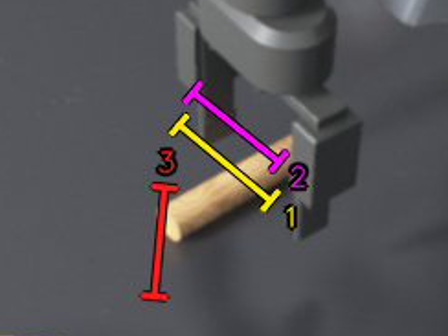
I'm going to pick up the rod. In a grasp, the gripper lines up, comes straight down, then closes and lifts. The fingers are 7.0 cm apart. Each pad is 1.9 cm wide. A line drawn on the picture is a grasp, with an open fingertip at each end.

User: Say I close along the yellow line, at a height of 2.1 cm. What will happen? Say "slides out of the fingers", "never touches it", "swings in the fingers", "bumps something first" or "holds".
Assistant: never touches it
